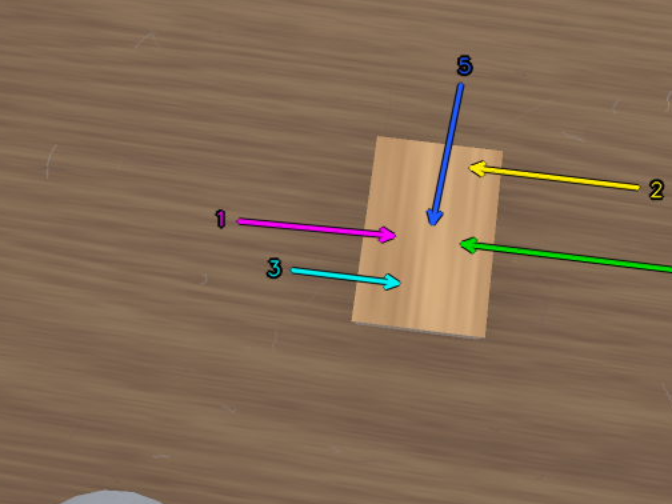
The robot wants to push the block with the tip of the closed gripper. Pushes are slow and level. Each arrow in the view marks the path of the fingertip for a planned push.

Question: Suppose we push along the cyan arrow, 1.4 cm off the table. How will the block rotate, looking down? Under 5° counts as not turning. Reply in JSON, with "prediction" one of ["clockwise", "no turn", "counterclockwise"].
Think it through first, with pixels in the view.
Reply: The push goes from (292, 270) to (397, 283).
In the view, it goes mostly right.
The center of mass is at (428, 240).
The push's line passes below the center of mass.
Pushing right, below the center of mass, turns it counterclockwise.
Answer: {"prediction": "counterclockwise"}
